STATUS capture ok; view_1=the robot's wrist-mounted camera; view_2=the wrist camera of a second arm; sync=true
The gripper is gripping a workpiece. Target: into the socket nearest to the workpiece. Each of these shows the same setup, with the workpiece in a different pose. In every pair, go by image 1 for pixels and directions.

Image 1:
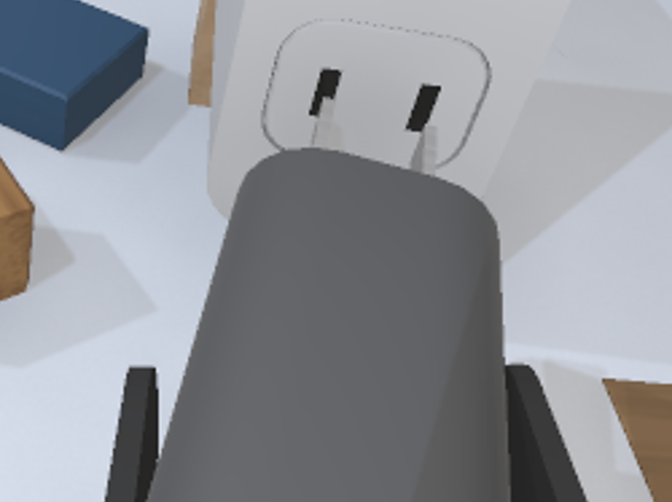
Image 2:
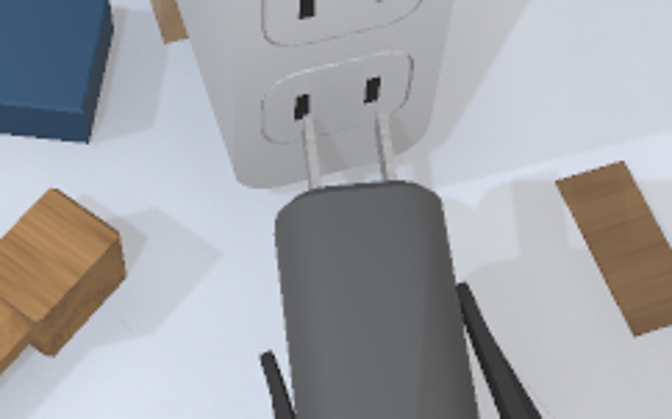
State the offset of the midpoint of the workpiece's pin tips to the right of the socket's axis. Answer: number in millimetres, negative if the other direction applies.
-0.7
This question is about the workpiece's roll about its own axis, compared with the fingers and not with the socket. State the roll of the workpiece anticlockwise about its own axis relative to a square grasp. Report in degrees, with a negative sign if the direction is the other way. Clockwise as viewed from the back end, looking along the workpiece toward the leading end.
-11
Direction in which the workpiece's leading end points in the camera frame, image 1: [0.19, -0.58, 0.79]

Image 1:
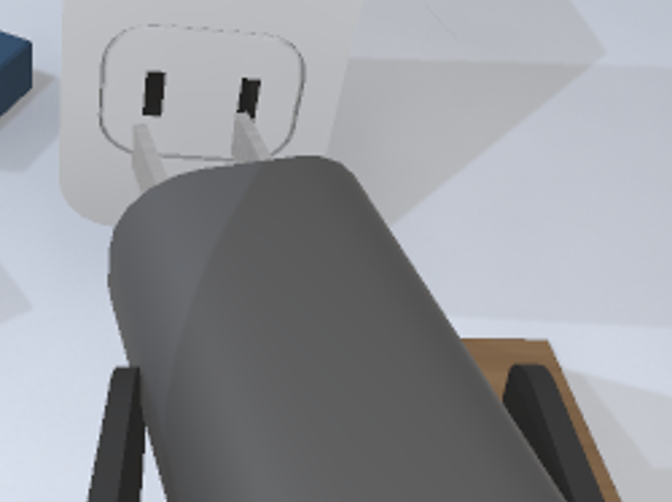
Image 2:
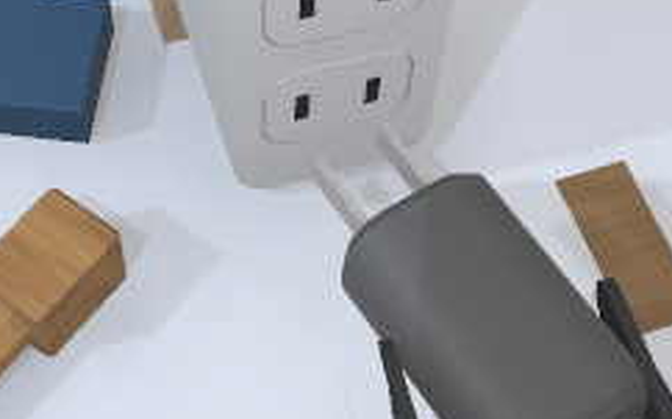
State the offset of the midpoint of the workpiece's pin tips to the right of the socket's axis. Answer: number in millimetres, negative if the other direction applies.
-1.7
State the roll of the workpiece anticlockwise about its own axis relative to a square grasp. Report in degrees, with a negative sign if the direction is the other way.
-7
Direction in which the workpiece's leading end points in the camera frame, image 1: [-0.33, -0.56, 0.76]

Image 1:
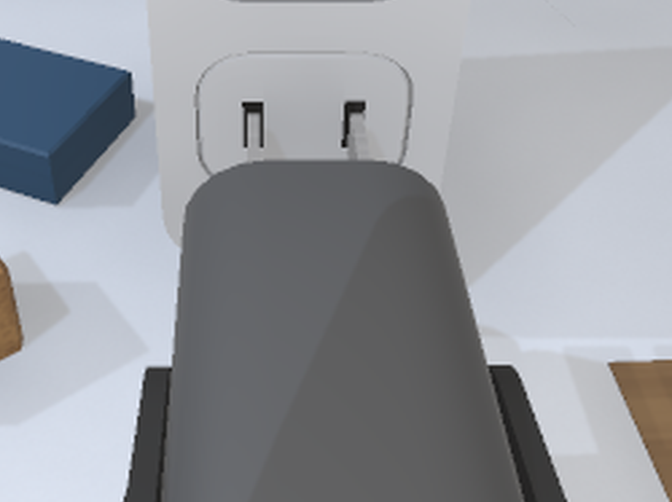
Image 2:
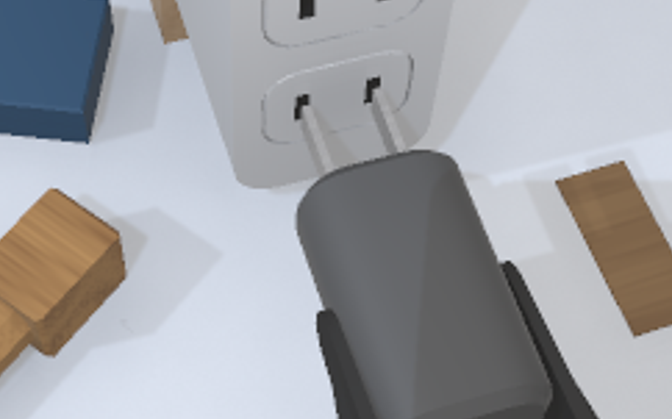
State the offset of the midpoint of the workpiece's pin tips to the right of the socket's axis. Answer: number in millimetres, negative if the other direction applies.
0.0
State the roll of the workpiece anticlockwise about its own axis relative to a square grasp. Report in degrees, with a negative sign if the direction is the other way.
0
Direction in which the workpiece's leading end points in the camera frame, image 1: [-0.01, -0.57, 0.82]

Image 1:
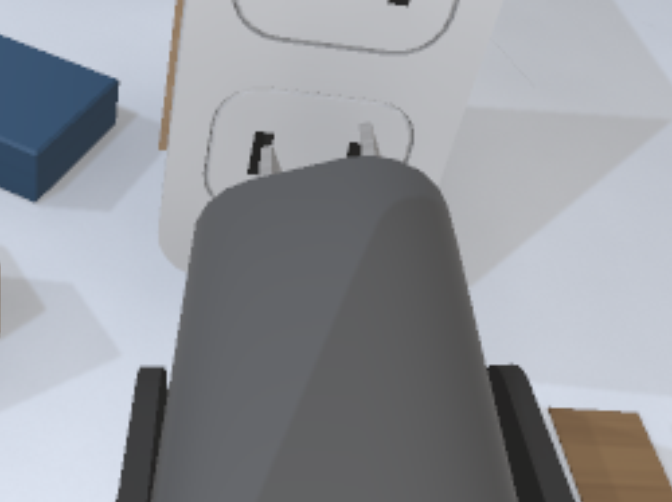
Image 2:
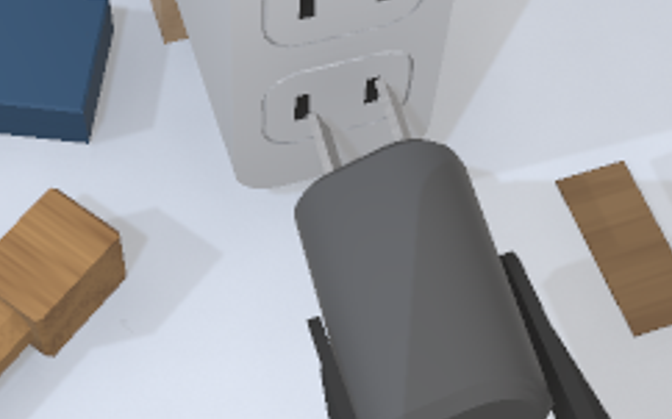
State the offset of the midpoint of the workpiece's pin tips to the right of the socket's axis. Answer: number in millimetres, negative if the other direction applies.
2.0
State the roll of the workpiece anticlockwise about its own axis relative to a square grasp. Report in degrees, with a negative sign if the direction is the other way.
18
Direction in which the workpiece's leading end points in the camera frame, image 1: [0.05, -0.49, 0.87]
